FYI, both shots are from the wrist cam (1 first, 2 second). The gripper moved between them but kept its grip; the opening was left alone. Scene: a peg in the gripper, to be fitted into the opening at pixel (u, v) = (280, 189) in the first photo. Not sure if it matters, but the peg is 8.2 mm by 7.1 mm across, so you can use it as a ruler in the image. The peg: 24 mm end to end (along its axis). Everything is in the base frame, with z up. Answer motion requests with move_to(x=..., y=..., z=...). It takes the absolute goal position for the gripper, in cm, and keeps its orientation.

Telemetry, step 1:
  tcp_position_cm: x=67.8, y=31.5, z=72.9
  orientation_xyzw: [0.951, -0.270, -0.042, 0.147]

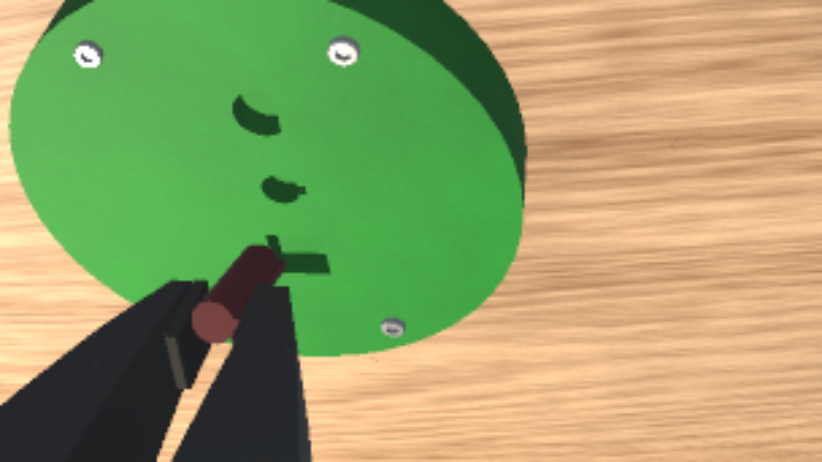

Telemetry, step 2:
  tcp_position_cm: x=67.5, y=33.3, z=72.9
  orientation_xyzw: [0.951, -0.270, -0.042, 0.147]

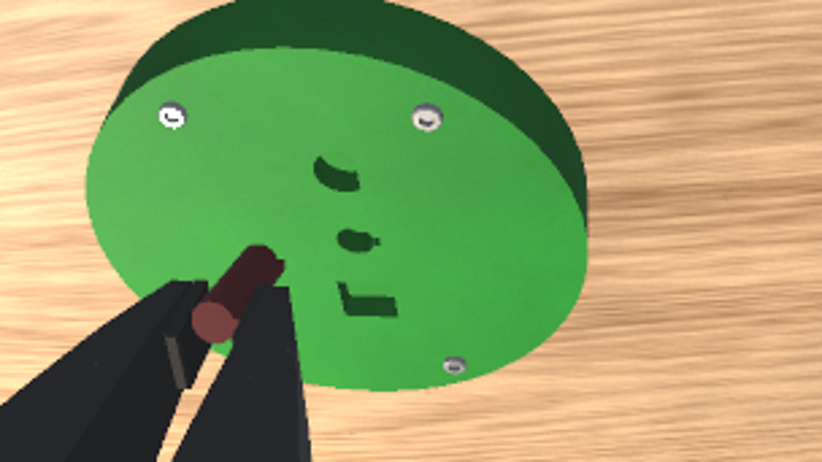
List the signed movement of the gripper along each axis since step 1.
x=-0.3, y=1.8, z=0.0
